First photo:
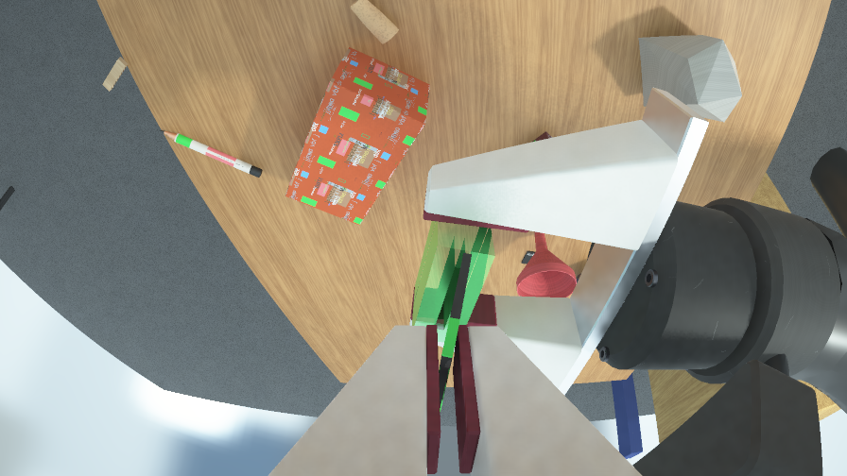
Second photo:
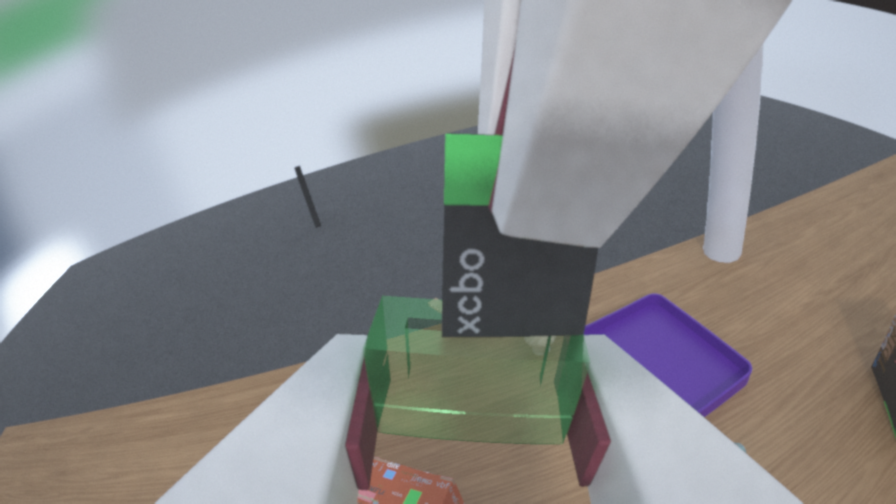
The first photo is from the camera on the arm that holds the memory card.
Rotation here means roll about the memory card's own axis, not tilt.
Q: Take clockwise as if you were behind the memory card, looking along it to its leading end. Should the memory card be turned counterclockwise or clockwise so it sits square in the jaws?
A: Counterclockwise
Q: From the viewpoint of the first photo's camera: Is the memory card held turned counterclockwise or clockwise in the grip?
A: Clockwise
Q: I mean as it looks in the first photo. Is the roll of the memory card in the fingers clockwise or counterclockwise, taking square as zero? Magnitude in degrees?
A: 3 deg clockwise
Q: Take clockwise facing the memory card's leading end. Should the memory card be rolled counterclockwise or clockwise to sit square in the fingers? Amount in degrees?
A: 3 deg clockwise
